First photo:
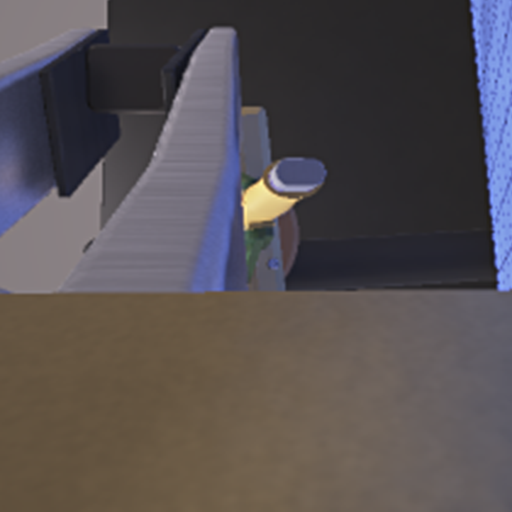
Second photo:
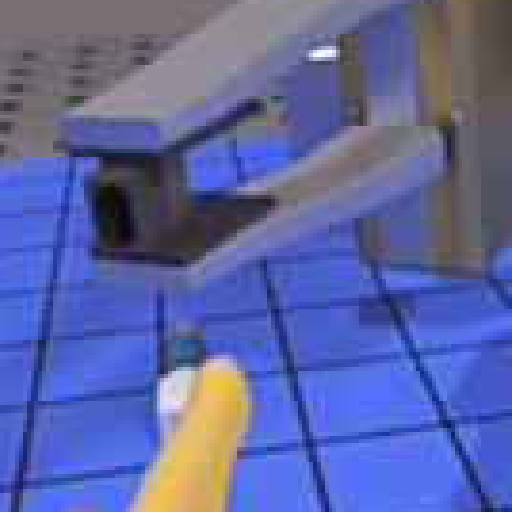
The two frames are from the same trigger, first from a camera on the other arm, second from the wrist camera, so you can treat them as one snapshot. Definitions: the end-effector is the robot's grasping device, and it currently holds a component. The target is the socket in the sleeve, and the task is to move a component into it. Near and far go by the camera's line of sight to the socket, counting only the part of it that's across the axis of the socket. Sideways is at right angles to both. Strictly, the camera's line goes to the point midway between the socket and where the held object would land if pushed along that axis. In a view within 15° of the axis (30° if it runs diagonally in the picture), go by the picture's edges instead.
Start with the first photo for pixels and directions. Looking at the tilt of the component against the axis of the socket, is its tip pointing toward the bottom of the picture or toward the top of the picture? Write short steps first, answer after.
Tip at (300, 172)
50 mm back along its center line: (272, 196)
If it were straight, that would be at (313, 162)
The difference has a component of 33.1 px toward the bottom of the picture
At about 3.45 px/mm, that's 33.1 / 3.45 = 9.6 mm
Its rear end leans asin(9.6 / 50) = 11° that way, so its tip points toward the top of the picture
=> up
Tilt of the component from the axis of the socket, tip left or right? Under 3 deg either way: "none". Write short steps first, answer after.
Tip at (300, 172)
50 mm back along its center line: (272, 196)
If it were straight, that would be at (313, 162)
The difference has a component of 41.0 px left
At about 3.48 px/mm, that's 41.0 / 3.48 = 11.8 mm
Its rear end leans asin(11.8 / 50) = 14° that way, so its tip points right
=> right
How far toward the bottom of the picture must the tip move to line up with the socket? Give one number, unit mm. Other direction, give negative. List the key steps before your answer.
Tip at (300, 172), socket at (164, 84)
Gap along the axis ≈ 12.6 mm
Pushed straight in, it lands at (295, 175)
Its miss has a component of 90.7 px toward the bottom of the picture
Scale that way ≈ 4.68 px/mm
Offset = 90.7 / 4.68 = 19.4 mm
=> -19.4
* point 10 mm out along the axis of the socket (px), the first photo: (175, 86)
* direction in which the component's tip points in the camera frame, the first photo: [0.25, -0.13, -0.96]
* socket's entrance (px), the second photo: (114, 217)
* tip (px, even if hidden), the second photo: (225, 387)
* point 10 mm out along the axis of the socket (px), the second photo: (93, 238)
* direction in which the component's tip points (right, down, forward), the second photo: [0.00, -0.17, 0.99]
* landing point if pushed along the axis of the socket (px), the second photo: (243, 352)
